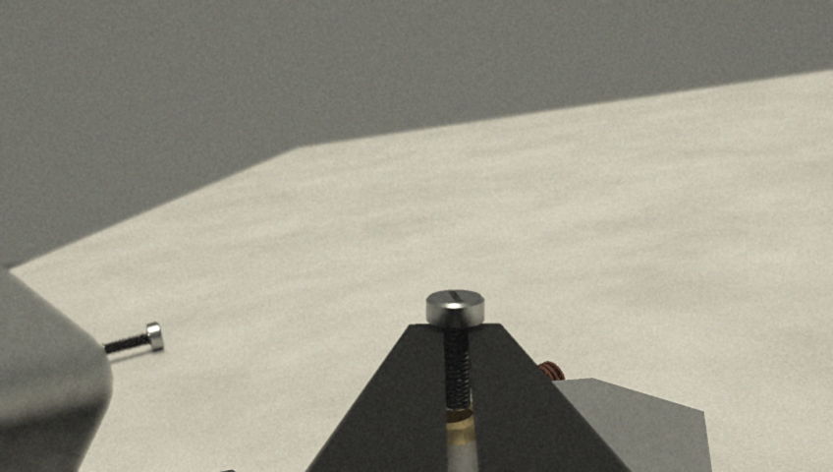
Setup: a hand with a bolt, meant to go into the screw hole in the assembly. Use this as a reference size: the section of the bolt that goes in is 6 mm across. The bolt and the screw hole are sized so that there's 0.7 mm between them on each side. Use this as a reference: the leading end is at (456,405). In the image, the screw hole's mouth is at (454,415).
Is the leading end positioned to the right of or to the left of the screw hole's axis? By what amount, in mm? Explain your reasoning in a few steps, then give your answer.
Leading end at (456,405), screw hole at (454,415)
Gap along the axis ≈ 1.5 mm
Pushed straight in, it lands at (457,412)
Its miss has a component of 3.4 px to the right
Scale that way ≈ 5.06 px/mm
Offset = 3.4 / 5.06 = 0.7 mm
So: right, 0.7 mm
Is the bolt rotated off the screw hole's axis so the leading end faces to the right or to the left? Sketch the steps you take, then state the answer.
Leading end at (456,405)
20 mm back along its center line: (455,308)
If it were straight, that would be at (439,309)
The difference has a component of 16.1 px to the right
At about 5.16 px/mm, that's 16.1 / 5.16 = 3.1 mm
Its top leans asin(3.1 / 20) = 9° that way, so its leading end points to the left
So: left
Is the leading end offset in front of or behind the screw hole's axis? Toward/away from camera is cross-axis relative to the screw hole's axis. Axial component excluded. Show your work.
Leading end at (456,405), screw hole at (454,415)
Gap along the axis ≈ 1.5 mm
Pushed straight in, it lands at (457,412)
Its miss has a component of 2.2 px away from the viewer
Scale that way ≈ 1.93 px/mm
Offset = 2.2 / 1.93 = 1.1 mm
So: behind
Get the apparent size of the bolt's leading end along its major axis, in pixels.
29 px
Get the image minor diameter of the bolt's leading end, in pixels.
11 px
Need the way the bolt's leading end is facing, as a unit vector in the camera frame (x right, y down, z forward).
[0.02, 0.98, 0.21]
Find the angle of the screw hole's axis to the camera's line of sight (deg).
68°
